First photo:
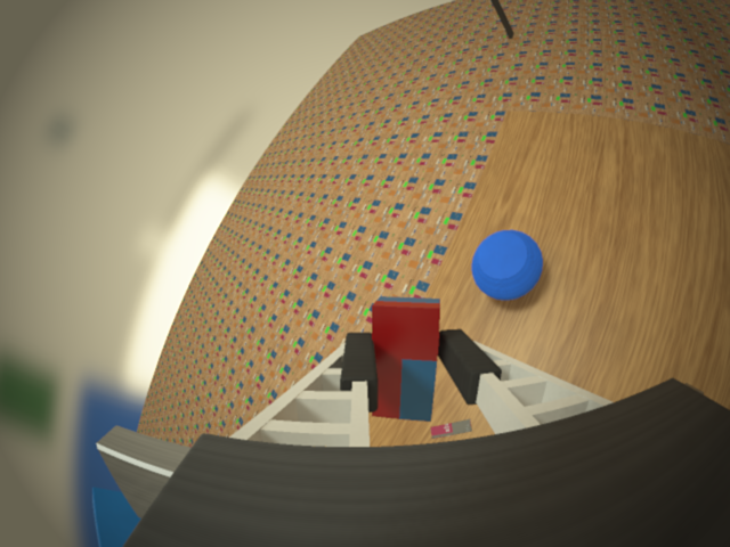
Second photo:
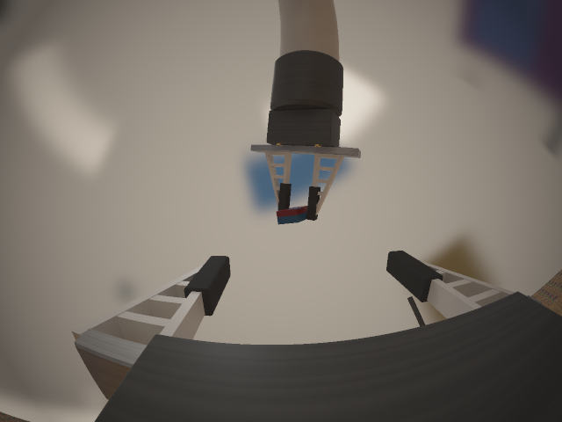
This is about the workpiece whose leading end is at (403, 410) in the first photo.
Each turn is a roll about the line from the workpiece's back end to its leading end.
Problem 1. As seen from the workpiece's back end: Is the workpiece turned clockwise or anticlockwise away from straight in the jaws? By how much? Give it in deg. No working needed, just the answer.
Clockwise, 14.6 degrees

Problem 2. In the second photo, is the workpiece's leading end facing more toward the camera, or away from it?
Toward

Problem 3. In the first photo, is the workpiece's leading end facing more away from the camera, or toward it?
Away

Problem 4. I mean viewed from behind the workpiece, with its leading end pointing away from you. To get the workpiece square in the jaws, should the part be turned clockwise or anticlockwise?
Anticlockwise
